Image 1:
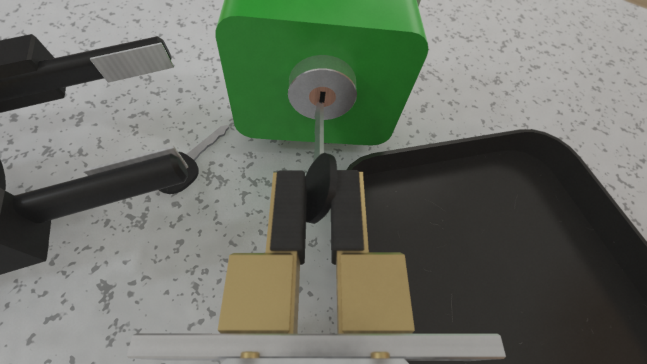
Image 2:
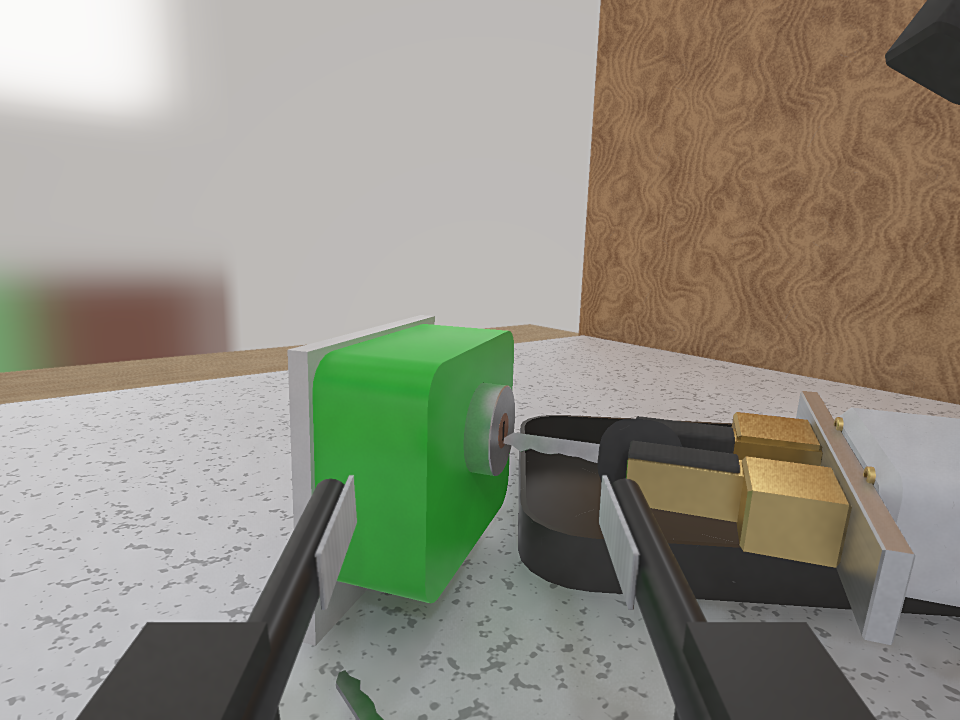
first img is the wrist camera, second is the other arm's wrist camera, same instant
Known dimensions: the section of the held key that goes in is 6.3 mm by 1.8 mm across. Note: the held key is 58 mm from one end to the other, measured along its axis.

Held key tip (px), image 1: [318, 103]
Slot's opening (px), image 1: [322, 97]
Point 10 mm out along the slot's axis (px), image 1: [322, 113]
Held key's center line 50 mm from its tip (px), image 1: [317, 199]
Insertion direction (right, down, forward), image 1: [0.00, -0.86, 0.51]
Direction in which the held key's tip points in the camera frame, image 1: [0.00, -0.86, 0.51]
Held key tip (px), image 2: [504, 440]
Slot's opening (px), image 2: [503, 430]
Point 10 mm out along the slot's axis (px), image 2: [531, 434]
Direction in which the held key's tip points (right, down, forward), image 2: [-0.95, -0.09, 0.31]
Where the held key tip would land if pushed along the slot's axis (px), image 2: [501, 440]
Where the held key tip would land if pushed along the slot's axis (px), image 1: [318, 101]

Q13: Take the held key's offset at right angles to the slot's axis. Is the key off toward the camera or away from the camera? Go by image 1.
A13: away from the camera

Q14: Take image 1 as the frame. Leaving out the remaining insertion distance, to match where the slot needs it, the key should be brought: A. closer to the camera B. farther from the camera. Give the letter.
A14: A

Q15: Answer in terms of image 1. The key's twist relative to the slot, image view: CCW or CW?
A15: CW

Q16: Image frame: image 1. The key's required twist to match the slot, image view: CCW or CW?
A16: CCW

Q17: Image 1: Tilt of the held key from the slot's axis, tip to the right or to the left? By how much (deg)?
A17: 0.0°

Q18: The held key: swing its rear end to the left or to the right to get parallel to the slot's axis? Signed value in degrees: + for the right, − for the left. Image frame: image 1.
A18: 0.0

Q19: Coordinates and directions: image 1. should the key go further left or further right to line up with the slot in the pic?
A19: further right

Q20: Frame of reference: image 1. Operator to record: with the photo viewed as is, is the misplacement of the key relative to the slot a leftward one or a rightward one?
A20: Leftward

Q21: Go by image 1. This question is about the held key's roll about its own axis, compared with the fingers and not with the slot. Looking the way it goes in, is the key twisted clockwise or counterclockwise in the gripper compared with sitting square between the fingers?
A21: It's twisted clockwise in the gripper.

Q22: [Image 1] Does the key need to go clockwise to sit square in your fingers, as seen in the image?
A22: No

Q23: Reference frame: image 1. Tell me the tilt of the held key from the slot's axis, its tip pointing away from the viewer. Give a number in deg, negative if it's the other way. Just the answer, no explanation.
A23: 0.0
